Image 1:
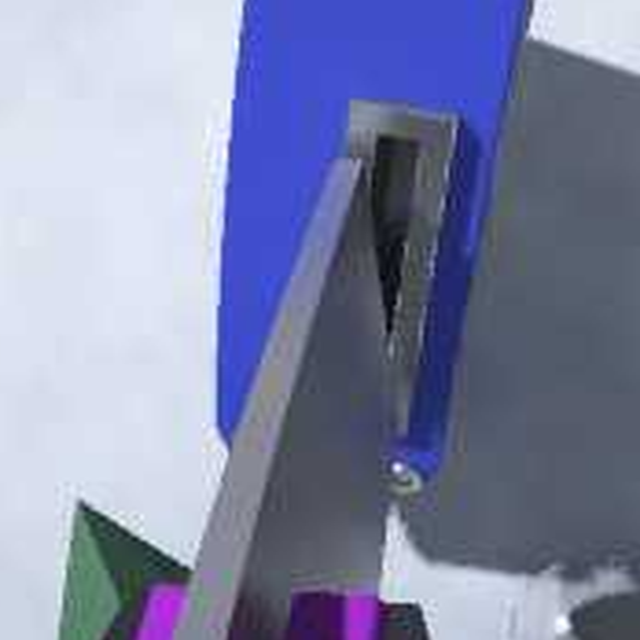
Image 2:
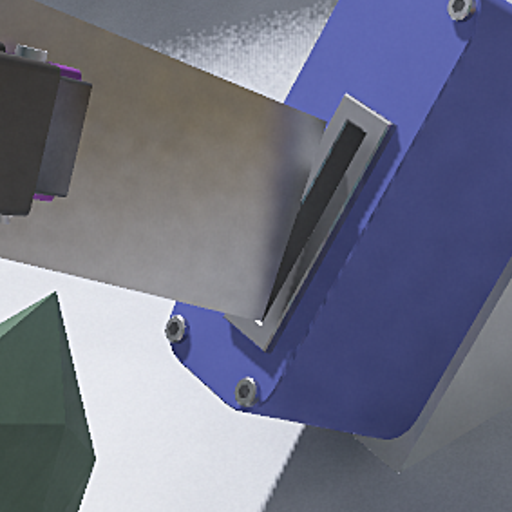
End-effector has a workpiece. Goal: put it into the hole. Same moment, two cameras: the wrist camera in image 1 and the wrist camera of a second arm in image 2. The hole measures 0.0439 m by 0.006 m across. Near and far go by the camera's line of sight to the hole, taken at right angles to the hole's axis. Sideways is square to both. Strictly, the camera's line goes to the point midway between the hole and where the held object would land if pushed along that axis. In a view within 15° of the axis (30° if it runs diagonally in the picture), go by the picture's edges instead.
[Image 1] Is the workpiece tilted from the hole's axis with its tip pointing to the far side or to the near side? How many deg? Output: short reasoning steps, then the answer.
Tip at x=368, y=298
50 mm back along its center line: x=315, y=552
If it were straight, that would be at x=304, y=548
The difference has a component of 1.0 px to the far side
At about 6.94 px/mm, that's 1.0 / 6.94 = 0.1 mm
Its tail end leans asin(0.1 / 50) = 0° that way
Answer: 0°
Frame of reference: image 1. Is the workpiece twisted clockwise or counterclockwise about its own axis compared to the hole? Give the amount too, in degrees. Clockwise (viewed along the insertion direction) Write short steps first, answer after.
Across its tip, its midline runs from x=355, y=299 to x=382, y=298
Matched to the hole, that would run from x=355, y=296 to x=382, y=301
So it's rolled about 14° counterclockwise
Answer: 14° counterclockwise
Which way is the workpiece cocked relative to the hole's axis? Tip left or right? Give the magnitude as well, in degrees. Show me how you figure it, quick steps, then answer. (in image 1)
Tip at x=368, y=298
50 mm back along its center line: x=315, y=552
If it were straight, that would be at x=304, y=548
The difference has a component of 11.9 px right
At about 10.05 px/mm, that's 11.9 / 10.05 = 1.2 mm
Its tail end leans asin(1.2 / 50) = 1° that way, so its tip points left
Answer: 1° left
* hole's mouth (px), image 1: x=378, y=282
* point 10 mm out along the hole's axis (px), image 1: x=368, y=319
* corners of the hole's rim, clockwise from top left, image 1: x=376, y=135, x=420, y=143, x=382, y=410, x=343, y=403
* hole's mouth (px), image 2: x=303, y=222
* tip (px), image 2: x=288, y=219
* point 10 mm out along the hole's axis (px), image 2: x=270, y=210
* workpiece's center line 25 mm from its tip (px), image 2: x=201, y=191
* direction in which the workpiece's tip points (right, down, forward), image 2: [0.57, 0.15, 0.81]
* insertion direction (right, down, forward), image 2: [0.58, 0.17, 0.80]
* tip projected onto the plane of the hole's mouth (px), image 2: x=299, y=223
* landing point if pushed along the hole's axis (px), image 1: x=372, y=286
